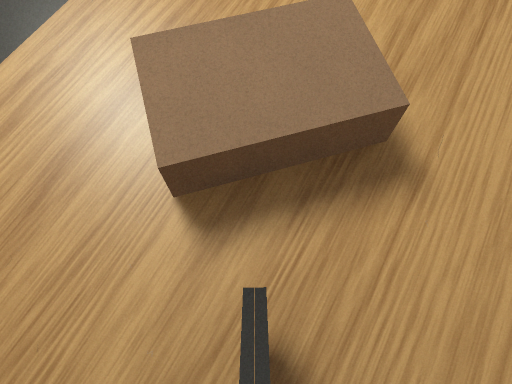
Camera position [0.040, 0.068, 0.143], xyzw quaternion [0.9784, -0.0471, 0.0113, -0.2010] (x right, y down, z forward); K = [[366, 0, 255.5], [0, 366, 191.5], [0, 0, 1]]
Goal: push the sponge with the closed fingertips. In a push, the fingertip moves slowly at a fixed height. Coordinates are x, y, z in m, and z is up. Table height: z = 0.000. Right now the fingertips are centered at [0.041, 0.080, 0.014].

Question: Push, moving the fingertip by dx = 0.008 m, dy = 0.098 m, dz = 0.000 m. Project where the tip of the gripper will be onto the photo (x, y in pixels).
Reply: [250, 77]

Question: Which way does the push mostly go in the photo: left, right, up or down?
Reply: up

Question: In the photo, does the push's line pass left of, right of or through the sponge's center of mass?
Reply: Left of it

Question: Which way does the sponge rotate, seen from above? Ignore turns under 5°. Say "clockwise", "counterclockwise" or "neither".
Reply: clockwise

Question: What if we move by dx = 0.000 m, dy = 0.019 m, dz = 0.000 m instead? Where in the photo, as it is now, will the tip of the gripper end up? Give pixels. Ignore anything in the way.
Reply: [249, 255]
